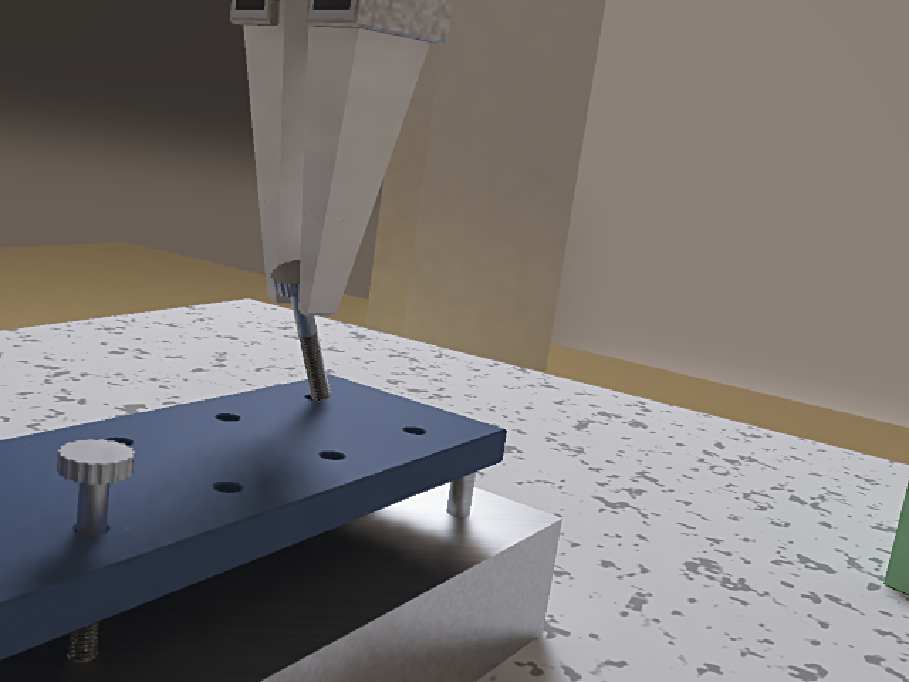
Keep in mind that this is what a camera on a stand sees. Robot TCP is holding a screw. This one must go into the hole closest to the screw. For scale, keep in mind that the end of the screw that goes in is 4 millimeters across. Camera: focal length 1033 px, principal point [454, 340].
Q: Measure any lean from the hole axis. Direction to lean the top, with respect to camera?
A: Away from the camera.
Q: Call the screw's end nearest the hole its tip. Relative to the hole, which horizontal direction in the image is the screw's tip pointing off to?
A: Right
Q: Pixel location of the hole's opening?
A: [315, 397]
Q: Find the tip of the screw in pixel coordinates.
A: [321, 396]
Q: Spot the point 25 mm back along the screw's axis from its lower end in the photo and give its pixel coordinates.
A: [299, 292]
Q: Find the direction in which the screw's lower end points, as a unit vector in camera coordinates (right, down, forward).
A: [0.10, 0.83, 0.55]
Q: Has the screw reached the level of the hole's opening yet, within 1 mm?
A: Yes
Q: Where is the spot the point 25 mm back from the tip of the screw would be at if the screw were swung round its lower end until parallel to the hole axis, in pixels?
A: [335, 277]
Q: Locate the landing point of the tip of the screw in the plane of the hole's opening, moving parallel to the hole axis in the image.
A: [320, 400]
